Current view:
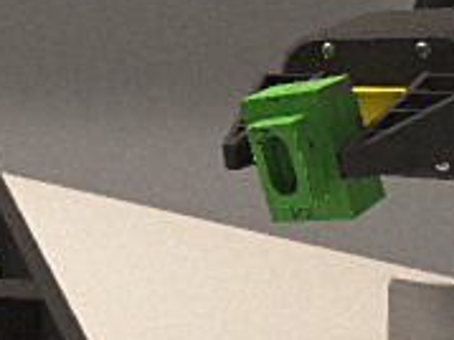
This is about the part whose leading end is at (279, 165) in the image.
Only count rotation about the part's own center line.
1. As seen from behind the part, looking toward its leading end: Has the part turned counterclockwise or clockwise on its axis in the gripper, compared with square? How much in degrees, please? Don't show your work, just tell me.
9° clockwise

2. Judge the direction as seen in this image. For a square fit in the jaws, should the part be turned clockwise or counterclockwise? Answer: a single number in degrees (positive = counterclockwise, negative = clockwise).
-9

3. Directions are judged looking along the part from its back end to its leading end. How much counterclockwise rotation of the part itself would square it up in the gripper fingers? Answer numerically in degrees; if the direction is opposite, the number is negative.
9
